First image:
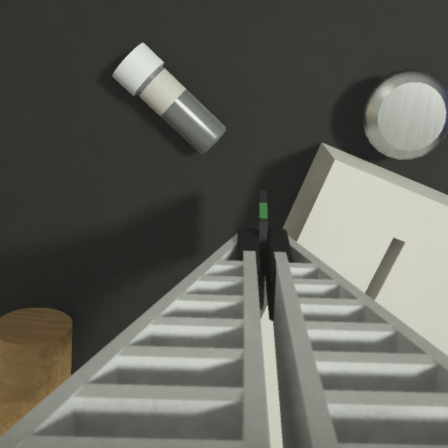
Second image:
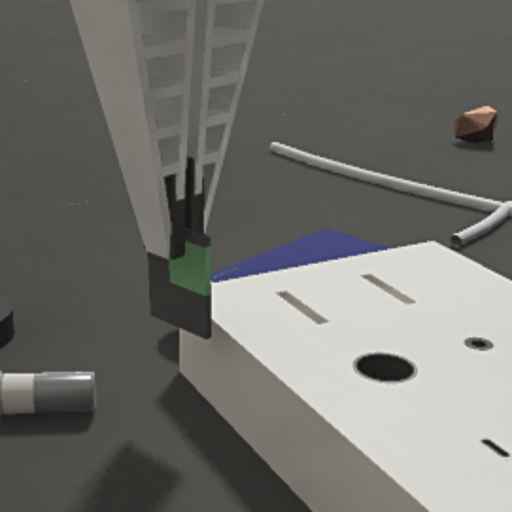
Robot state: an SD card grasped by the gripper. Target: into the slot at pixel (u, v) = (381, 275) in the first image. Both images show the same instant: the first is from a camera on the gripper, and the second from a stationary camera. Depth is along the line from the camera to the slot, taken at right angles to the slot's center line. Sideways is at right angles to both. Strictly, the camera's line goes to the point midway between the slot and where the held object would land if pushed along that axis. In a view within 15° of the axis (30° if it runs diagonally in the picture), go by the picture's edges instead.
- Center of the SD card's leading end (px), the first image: (261, 227)
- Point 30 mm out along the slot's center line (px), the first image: (407, 320)
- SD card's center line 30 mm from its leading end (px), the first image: (261, 264)
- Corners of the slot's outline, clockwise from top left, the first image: (393, 237), (405, 242), (369, 311), (357, 306)
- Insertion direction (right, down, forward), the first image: [-0.02, -0.29, 0.96]
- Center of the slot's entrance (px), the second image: (301, 306)
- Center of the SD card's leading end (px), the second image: (180, 326)
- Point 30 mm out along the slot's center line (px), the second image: (307, 217)
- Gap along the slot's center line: 1.5 mm
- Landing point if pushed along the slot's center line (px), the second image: (180, 331)
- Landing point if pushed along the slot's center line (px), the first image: (261, 226)
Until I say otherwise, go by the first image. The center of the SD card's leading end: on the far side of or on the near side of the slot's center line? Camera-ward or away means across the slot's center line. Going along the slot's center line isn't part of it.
Near side
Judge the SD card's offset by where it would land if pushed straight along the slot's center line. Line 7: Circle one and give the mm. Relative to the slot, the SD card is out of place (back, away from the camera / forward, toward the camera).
Forward, toward the camera, 29.6 mm
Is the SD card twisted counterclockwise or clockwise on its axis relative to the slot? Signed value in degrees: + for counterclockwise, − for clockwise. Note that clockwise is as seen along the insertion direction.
20
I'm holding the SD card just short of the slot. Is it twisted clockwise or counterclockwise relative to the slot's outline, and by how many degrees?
Counterclockwise, 20 degrees.
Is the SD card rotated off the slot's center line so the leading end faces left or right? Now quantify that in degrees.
Right, 1 degree
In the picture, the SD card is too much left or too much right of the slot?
Too much left
